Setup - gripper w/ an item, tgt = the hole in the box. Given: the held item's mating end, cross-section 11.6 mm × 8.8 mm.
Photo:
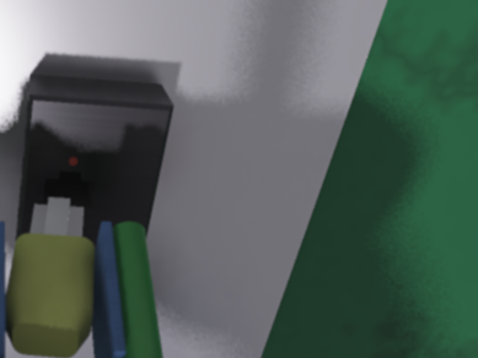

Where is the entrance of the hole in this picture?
(68, 193)
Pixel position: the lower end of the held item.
(58, 216)
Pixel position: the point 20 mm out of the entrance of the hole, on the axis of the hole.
(73, 231)
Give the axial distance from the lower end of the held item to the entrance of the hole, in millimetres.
8
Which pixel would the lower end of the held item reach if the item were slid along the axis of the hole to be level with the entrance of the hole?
(57, 201)
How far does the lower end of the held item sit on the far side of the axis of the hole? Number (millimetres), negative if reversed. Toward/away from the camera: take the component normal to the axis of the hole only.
2
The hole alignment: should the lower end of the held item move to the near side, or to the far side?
near side
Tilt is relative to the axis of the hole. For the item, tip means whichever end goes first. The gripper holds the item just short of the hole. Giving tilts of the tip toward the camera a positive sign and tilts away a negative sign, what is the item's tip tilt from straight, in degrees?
+8°
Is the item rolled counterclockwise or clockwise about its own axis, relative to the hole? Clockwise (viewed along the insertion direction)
counterclockwise
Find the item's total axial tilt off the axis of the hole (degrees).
10
